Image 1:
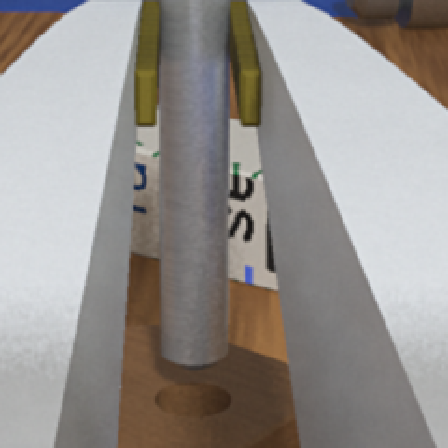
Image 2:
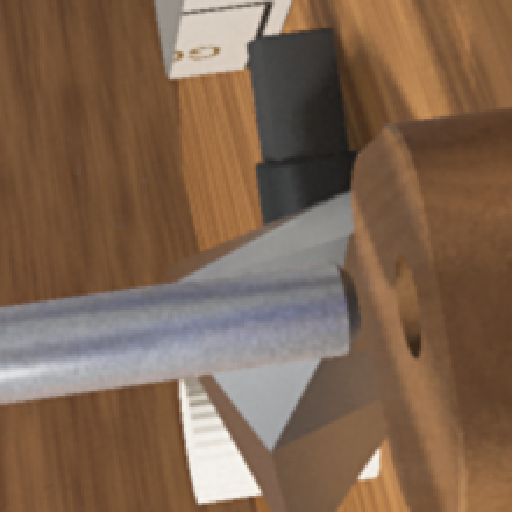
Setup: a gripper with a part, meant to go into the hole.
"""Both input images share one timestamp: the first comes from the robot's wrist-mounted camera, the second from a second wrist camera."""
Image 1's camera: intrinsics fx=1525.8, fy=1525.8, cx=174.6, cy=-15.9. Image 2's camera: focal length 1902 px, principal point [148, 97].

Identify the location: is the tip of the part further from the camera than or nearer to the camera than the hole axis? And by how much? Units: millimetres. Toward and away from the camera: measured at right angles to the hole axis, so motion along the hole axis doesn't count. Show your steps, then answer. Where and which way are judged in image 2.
Image 2: leading end at [353, 305], hole at [408, 306]
Image 1: leading end at [193, 359], hole at [193, 399]
Let g be the gap along the axis, d the offset away from image 2's camera, and s the offset downward in image 2
s ≈ -0.6 mm
In image 2 it looks 4.0 mm out along the axis: 0.98 g + 0.19 d = 4.0
In image 1 it looks 0.0 mm across the axis (right is positive): -0.74 d - 0.67 s = 0.0
Solving: g = 4.0 mm, d = 0.5 mm
=> 0.5 mm further
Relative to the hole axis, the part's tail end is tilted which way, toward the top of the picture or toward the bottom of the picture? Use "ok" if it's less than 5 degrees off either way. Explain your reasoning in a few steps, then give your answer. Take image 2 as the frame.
Leading end at [353, 305]
20 mm back along its center line: [91, 342]
If it were straight, that would be at [91, 342]
The difference has a component of 0.0 px toward the bottom of the picture
At about 13.46 px/mm, that's 0.0 / 13.46 = 0.0 mm
Its tail end leans asin(0.0 / 20) = 0° that way
=> ok
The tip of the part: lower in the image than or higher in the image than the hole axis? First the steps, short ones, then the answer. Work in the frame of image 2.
Leading end at [353, 305], hole at [408, 306]
Gap along the axis ≈ 4.0 mm
Pushed straight in, it lands at [405, 298]
Its miss has a component of 8.4 px toward the top of the picture
Scale that way ≈ 13.33 px/mm
Offset = 8.4 / 13.33 = 0.6 mm
=> Higher
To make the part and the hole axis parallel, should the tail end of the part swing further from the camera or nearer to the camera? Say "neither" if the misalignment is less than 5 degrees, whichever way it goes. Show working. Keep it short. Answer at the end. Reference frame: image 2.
If it were straight, the part would be seen about 81° from end-on
It's seen about 81° from end-on
Its tail end leans 81 - 81 = 0°
=> neither
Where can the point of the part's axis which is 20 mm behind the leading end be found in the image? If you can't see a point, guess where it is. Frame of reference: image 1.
[194, 175]
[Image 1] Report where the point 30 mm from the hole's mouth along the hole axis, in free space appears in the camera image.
[193, 120]
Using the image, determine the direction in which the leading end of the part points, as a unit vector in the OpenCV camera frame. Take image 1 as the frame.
[0.00, 0.98, 0.19]
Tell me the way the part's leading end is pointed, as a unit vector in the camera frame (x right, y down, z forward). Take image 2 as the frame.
[0.99, -0.13, 0.07]
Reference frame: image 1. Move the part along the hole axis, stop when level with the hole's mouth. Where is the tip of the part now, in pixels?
[193, 395]
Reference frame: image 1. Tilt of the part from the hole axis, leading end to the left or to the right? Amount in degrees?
0 degrees
